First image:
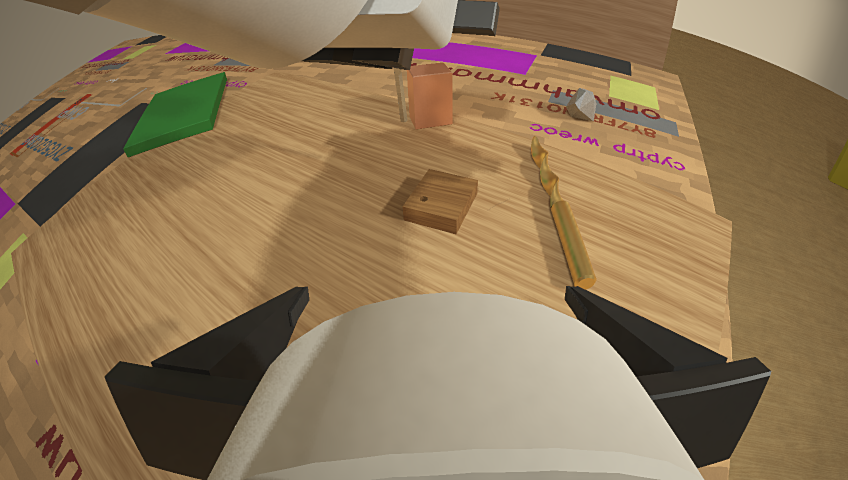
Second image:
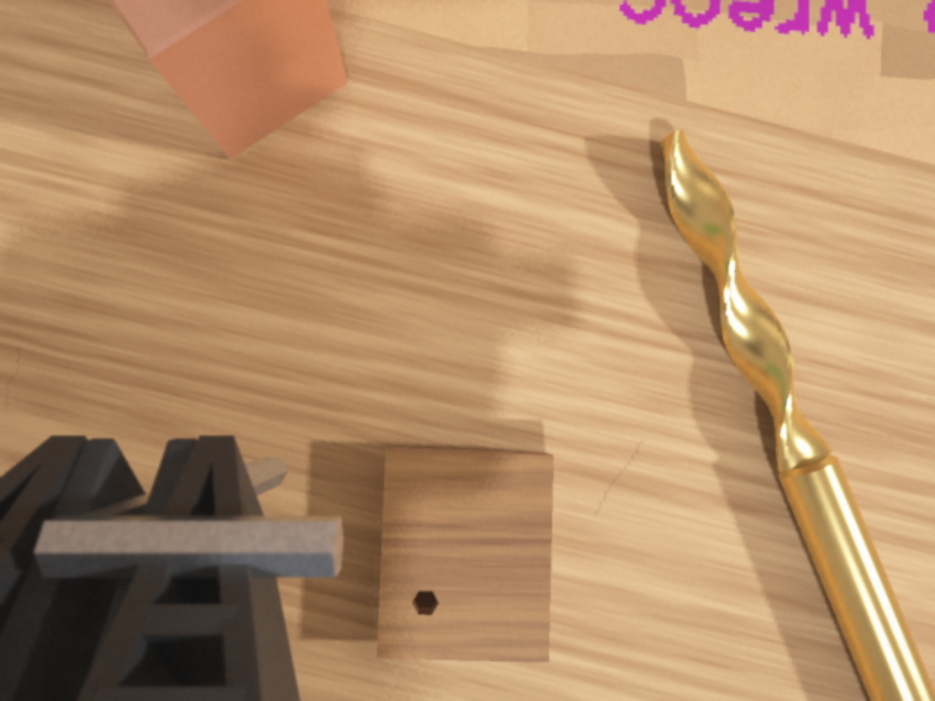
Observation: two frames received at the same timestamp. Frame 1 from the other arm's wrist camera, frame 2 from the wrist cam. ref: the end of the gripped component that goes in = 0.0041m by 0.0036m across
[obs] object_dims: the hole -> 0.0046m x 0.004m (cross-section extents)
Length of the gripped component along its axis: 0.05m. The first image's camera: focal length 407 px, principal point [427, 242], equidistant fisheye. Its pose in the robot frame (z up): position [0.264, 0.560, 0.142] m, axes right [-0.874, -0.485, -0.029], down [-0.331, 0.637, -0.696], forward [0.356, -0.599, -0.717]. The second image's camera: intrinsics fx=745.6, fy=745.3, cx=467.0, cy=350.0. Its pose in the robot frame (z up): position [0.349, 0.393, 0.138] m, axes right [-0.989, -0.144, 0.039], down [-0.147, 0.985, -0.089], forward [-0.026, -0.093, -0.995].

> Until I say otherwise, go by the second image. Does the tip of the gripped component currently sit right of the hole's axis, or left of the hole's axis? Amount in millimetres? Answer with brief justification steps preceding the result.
Tip at [273, 470], hole at [425, 602]
Gap along the axis ≈ 29.4 mm
Pushed straight in, it lands at [311, 458]
Its miss has a component of 115.5 px left
Scale that way ≈ 5.98 px/mm
Offset = 115.5 / 5.98 = 19.3 mm
Answer: Left, 19.3 mm

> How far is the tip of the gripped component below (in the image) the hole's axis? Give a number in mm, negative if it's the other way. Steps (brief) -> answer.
Tip at [273, 470], hole at [425, 602]
Gap along the axis ≈ 29.4 mm
Pushed straight in, it lands at [311, 458]
Its miss has a component of 145.4 px up in the image
Scale that way ≈ 6.06 px/mm
Offset = 145.4 / 6.06 = 24.0 mm
Answer: -24.0

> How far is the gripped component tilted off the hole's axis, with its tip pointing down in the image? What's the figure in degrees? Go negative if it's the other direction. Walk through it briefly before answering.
Tip at [273, 470]
30 mm back along its center line: [185, 505]
If it were straight, that would be at [199, 494]
The difference has a component of 10.8 px down in the image
At about 11.34 px/mm, that's 10.8 / 11.34 = 1.0 mm
Its rear end leans asin(1.0 / 30) = 2° that way, so its tip points up in the image
Answer: -2
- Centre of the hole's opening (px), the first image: [423, 198]
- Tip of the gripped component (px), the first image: [404, 120]
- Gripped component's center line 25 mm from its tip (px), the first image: [398, 77]
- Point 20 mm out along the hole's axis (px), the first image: [422, 166]
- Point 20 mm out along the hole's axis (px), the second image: [422, 638]
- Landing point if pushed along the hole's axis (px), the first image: [407, 166]
